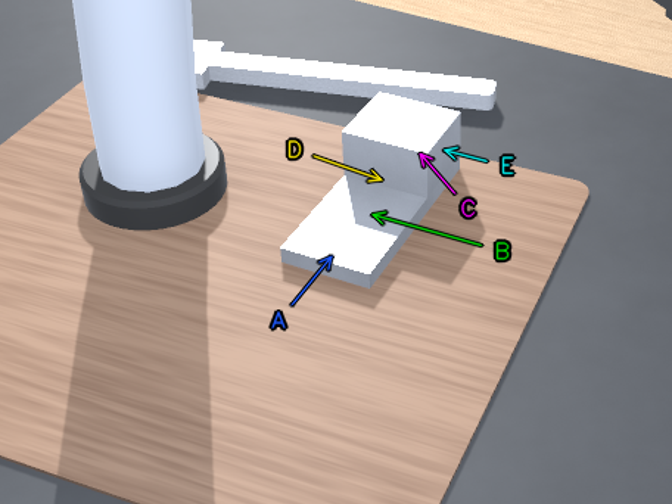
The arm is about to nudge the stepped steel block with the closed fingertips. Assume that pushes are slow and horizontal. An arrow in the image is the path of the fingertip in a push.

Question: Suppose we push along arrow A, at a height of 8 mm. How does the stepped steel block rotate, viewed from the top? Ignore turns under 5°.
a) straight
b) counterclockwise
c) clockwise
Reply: a
